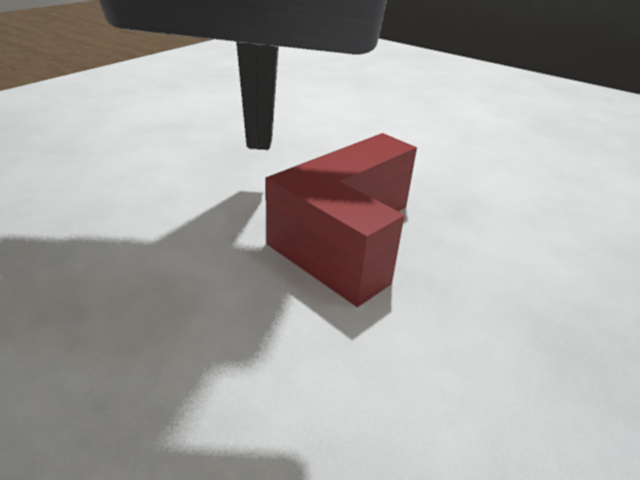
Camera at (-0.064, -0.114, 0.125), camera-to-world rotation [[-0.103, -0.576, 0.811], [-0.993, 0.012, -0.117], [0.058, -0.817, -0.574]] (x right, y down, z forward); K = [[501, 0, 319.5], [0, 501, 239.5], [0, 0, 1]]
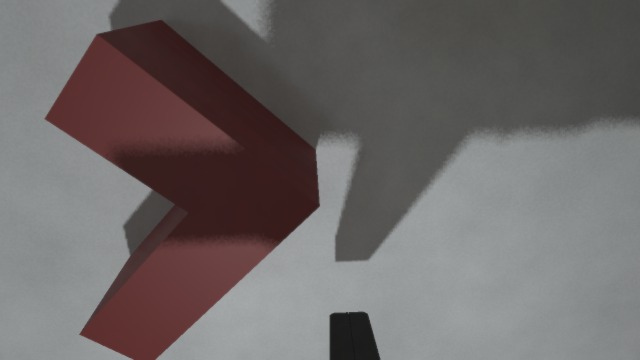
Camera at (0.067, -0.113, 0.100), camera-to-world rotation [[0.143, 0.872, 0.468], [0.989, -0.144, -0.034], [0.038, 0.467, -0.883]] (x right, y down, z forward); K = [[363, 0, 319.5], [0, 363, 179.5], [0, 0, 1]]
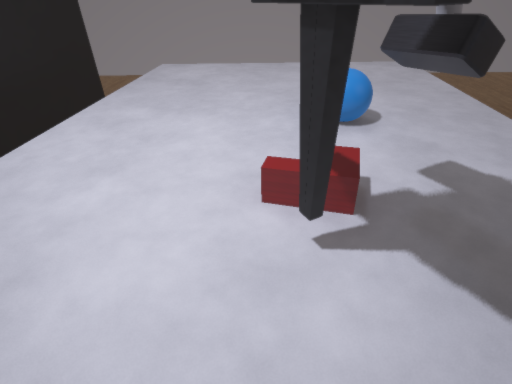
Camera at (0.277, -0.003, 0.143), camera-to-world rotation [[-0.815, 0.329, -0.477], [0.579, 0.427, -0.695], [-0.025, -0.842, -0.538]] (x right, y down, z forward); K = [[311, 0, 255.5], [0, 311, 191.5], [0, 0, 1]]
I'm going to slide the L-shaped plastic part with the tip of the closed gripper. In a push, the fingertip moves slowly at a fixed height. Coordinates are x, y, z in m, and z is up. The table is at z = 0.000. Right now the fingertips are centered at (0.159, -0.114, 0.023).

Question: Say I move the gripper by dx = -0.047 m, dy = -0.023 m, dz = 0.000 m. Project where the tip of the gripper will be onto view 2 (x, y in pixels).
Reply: (236, 203)

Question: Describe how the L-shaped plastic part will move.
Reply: It slides, and turns counterclockwise by about 25° (seen from above).

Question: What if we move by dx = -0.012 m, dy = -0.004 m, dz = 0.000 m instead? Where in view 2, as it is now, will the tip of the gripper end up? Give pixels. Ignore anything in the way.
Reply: (328, 294)
